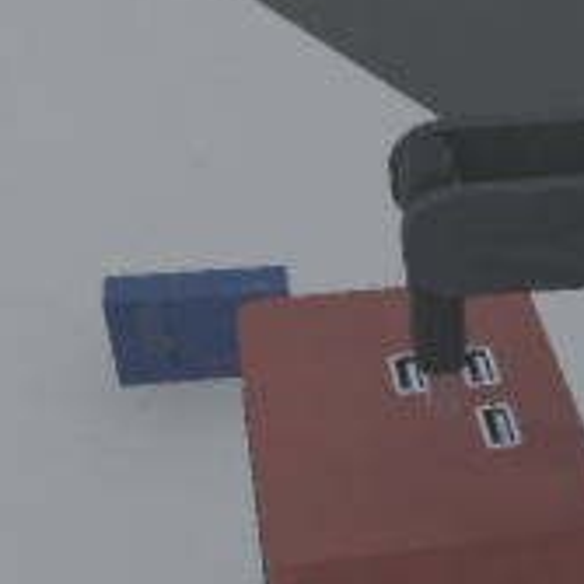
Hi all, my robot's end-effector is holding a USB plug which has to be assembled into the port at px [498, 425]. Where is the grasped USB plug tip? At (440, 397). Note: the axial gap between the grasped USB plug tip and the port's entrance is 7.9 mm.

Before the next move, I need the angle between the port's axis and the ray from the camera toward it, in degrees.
56 degrees

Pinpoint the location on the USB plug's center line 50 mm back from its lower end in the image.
(428, 163)

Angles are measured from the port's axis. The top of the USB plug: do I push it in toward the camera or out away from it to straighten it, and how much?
Out away from the camera, 8 degrees

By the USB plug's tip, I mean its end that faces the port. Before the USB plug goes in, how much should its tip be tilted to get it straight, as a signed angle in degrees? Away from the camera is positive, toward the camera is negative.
-8°

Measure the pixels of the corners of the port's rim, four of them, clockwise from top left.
(480, 409), (504, 406), (516, 442), (492, 444)

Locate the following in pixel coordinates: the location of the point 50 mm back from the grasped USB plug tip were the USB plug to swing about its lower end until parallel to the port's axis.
(425, 142)

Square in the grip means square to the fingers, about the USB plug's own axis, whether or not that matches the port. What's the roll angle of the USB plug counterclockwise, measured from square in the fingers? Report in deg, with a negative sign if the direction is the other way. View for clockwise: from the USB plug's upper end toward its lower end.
0

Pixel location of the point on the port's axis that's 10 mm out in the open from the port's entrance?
(497, 381)

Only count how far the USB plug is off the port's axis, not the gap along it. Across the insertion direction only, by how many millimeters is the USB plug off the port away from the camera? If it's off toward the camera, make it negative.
-1.9 mm

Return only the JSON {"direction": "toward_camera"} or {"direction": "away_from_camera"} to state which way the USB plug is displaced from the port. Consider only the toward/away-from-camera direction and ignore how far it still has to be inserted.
{"direction": "toward_camera"}

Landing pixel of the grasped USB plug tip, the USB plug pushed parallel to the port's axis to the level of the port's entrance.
(442, 432)

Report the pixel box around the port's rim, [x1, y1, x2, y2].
[480, 406, 516, 444]
